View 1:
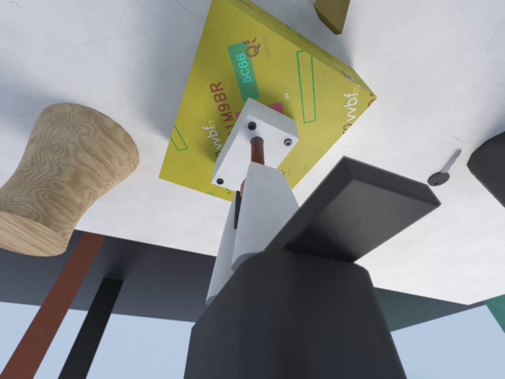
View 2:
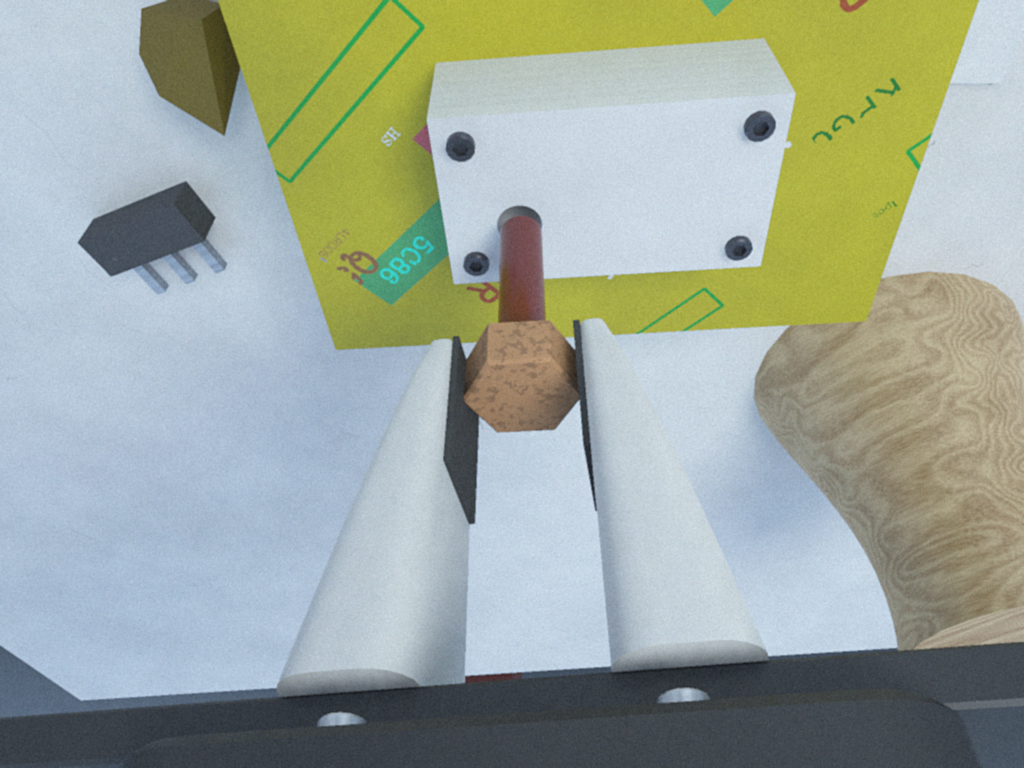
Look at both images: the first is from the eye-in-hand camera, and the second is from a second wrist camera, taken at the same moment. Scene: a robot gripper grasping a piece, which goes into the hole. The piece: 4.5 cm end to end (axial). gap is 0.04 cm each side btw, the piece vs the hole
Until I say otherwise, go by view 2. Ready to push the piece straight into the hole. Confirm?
Yes. It's lined up and straight, so guide it straight in.
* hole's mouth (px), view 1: x=256, y=142
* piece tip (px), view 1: x=257, y=145
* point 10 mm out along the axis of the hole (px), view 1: x=257, y=151
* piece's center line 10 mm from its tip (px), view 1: x=257, y=155
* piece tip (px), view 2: x=521, y=233
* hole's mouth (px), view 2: x=519, y=225
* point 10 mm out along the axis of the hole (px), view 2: x=519, y=254
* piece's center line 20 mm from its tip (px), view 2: x=521, y=298
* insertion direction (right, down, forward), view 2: [0.00, -0.72, 0.69]
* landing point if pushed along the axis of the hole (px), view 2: x=520, y=223
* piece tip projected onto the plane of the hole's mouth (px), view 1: x=257, y=142
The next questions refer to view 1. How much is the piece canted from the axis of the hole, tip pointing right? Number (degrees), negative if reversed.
0
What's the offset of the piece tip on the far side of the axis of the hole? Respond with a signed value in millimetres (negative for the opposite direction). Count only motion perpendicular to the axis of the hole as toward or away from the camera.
0.4
